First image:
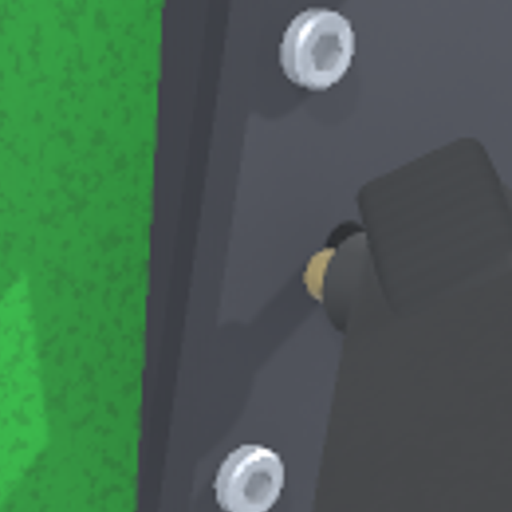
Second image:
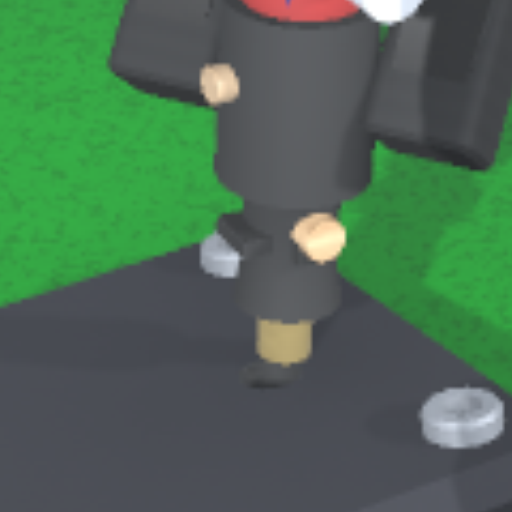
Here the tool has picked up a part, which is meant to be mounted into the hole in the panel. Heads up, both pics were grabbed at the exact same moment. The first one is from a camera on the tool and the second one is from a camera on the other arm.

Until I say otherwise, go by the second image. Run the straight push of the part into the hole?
Not yet. Tilt the part's rear end 8 degrees to the left and 5 degrees further from the camera, pivoting on its tip. Shift the part 1.3 mm to the left and 2.7 mm nearer to the camera. Then slide it straight in.
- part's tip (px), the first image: [325, 274]
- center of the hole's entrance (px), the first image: [345, 249]
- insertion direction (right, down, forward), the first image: [-0.54, -0.26, 0.80]
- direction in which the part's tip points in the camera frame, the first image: [-0.47, -0.13, 0.87]
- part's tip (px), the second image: [283, 350]
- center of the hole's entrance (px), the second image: [270, 373]
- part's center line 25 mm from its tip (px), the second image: [298, 66]
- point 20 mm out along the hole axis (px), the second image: [242, 139]
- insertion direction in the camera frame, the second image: [0.10, 0.95, 0.30]
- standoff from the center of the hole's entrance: 0.5 mm
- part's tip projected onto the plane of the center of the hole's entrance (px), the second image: [284, 355]
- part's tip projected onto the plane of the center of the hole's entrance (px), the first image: [321, 273]
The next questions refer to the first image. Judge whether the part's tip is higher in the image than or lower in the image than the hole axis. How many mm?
lower, 2.6 mm
